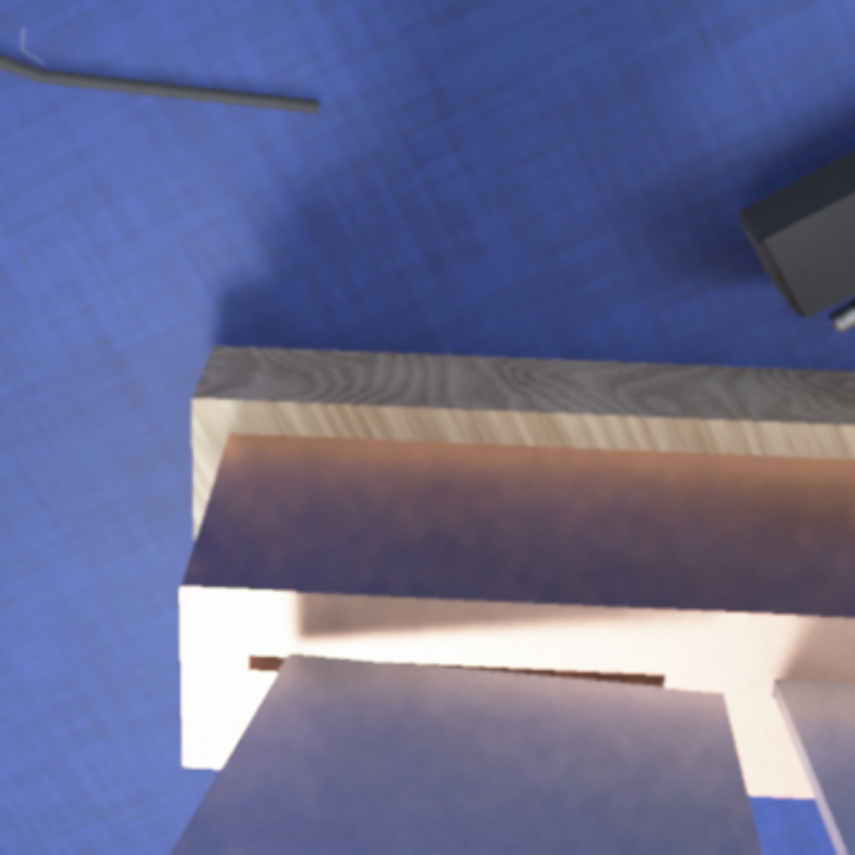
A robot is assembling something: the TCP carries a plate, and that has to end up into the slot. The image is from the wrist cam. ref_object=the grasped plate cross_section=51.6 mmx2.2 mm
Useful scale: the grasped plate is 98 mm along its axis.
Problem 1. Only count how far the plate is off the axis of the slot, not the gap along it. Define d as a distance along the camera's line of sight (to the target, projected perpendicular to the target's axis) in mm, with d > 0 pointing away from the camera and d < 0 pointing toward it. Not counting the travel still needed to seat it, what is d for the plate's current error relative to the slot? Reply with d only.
-3
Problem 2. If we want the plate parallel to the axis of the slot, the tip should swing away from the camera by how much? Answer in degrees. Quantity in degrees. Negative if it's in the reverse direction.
-14
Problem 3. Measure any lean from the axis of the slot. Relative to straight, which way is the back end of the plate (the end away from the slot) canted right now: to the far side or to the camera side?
Camera side
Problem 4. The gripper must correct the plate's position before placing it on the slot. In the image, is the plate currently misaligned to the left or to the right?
To the right
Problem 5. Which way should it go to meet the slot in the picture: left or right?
Left
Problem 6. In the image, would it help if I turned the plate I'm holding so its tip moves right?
No
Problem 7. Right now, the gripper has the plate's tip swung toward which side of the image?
Right
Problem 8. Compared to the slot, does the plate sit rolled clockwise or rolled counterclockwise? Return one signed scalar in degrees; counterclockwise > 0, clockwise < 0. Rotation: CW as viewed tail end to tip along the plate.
2
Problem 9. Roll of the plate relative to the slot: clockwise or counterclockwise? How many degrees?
counterclockwise, 2 deg
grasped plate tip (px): [499, 680]
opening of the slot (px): [455, 672]
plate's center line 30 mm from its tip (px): [477, 812]
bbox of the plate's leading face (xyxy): [289, 651, 723, 710]
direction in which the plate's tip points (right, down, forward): [0.18, -0.04, 0.98]
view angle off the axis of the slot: 37 deg
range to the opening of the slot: 16.8 cm
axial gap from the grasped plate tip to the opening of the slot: 6 mm
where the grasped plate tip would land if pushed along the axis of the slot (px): [497, 651]
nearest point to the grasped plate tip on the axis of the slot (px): [456, 702]
